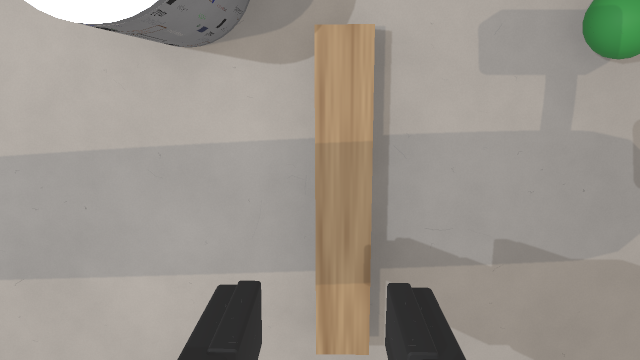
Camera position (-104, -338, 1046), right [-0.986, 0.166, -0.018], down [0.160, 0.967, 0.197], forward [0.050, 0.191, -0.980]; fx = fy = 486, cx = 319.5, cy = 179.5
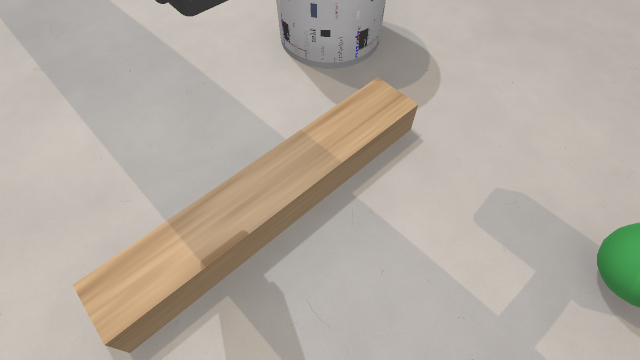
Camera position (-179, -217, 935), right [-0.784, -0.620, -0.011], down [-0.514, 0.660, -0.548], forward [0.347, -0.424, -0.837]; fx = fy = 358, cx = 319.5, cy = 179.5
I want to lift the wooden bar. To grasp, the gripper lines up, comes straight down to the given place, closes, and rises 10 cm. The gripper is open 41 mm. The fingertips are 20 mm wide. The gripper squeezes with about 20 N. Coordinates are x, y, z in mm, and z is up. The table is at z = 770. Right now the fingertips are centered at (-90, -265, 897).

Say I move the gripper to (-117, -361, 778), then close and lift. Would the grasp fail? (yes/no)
no

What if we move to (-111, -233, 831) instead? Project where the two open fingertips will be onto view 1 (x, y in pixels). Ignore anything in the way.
(336, 302) and (423, 304)

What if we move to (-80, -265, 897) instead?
(231, 317) and (354, 319)
